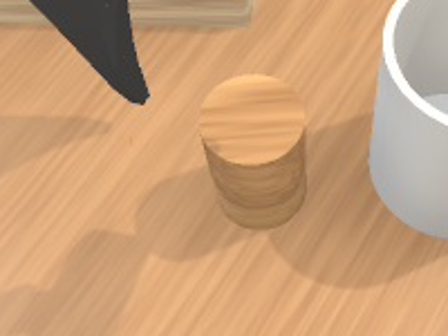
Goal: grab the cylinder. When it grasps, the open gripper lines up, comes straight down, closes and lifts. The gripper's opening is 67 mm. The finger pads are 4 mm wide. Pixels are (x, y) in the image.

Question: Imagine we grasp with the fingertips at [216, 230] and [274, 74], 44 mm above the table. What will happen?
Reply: It's held firmly, and lifts cleanly.
